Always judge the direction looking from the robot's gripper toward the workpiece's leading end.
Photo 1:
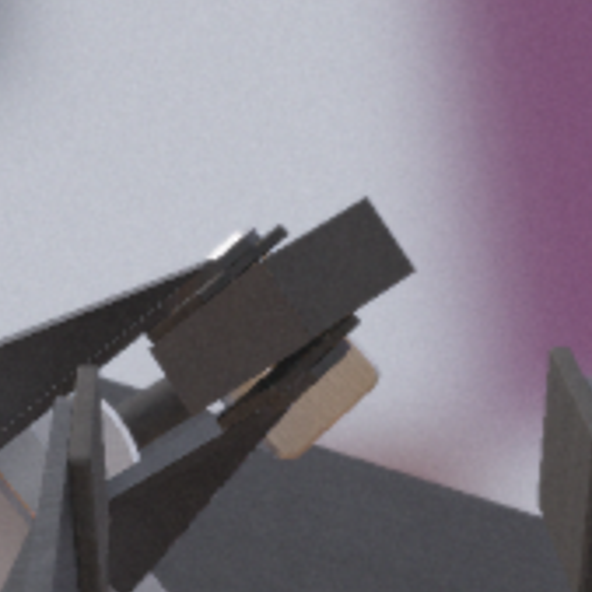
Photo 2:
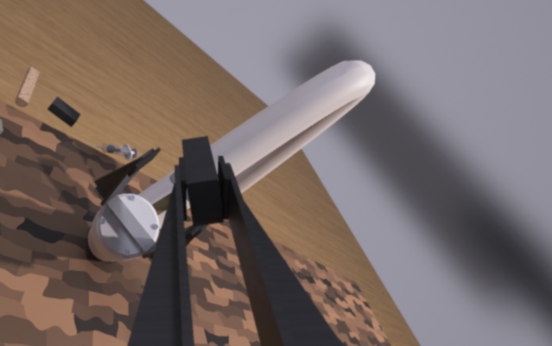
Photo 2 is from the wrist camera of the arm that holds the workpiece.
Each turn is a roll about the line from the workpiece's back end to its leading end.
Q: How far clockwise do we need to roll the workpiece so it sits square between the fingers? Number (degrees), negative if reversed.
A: 7
